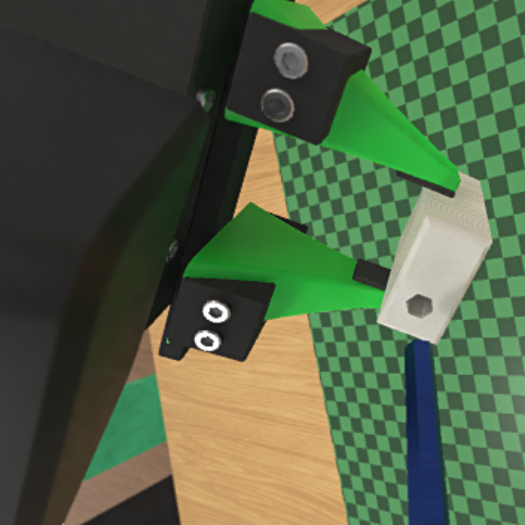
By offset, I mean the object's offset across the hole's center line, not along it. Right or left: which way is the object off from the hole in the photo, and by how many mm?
Right, 0.8 mm
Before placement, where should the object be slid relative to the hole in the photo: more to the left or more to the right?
It should be slid more to the left.
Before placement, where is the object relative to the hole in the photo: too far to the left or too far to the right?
It's too far to the right.
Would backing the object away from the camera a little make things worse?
Yes
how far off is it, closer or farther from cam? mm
farther, 5.6 mm
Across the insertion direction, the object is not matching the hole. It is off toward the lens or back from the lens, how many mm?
Back from the lens, 5.6 mm.
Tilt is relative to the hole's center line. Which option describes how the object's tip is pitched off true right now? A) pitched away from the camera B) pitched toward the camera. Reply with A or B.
B
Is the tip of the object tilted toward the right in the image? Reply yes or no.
no
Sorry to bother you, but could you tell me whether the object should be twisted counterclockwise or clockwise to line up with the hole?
Clockwise
